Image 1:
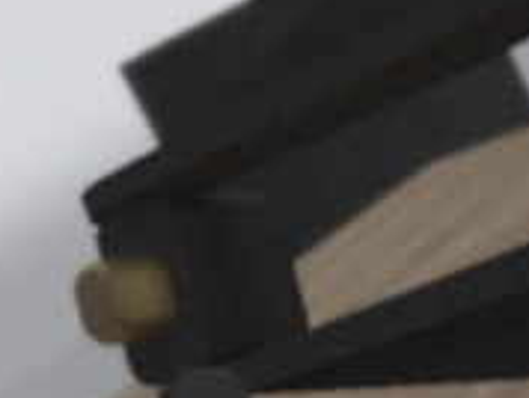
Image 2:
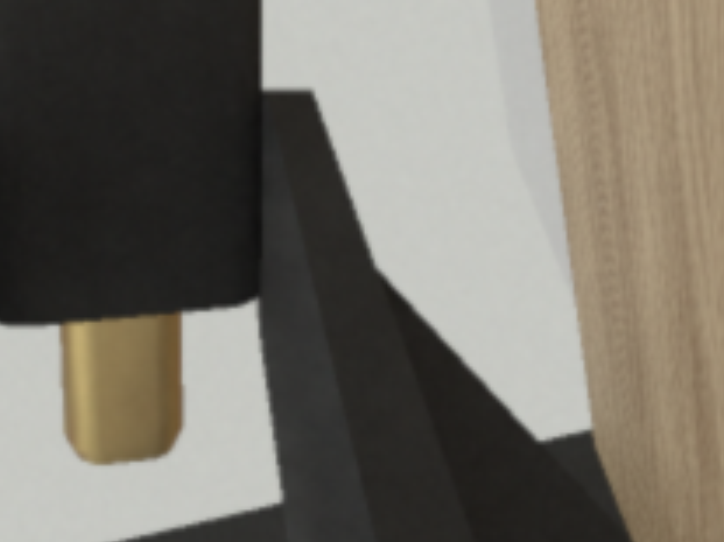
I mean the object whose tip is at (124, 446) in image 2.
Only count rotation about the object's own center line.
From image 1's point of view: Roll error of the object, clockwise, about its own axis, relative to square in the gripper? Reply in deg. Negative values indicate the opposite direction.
8
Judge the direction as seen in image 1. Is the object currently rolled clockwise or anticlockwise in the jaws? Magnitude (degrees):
8° clockwise
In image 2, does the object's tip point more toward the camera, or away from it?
Away
